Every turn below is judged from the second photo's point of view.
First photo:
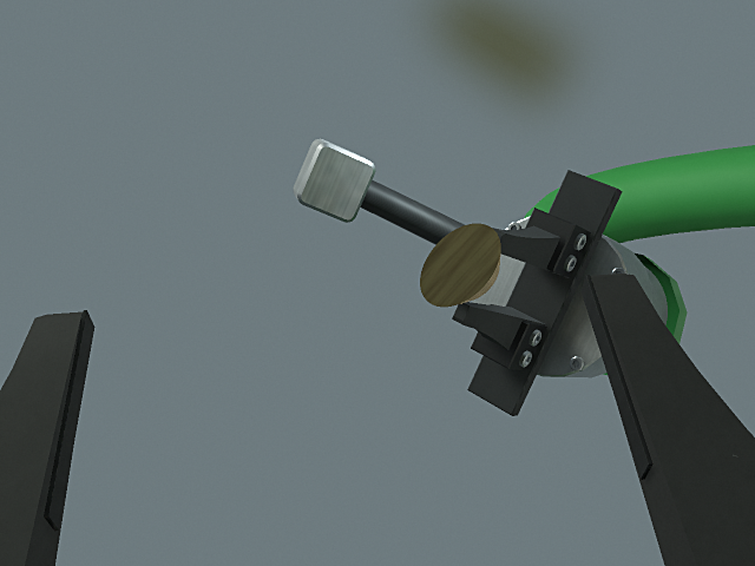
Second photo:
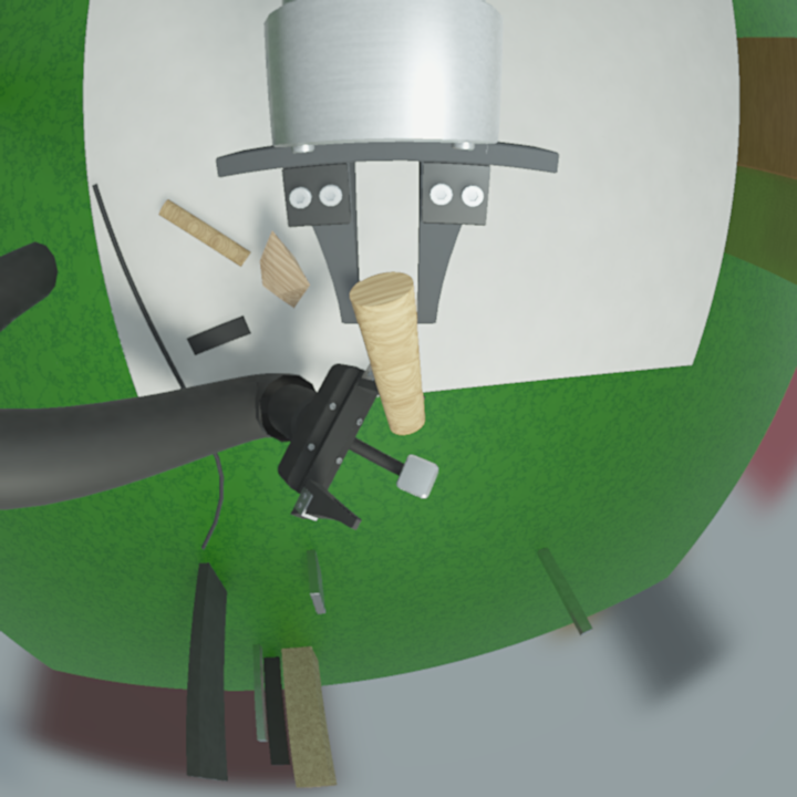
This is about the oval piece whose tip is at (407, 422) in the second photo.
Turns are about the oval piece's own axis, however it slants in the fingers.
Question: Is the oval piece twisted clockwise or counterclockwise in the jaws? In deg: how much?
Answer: 18° counterclockwise
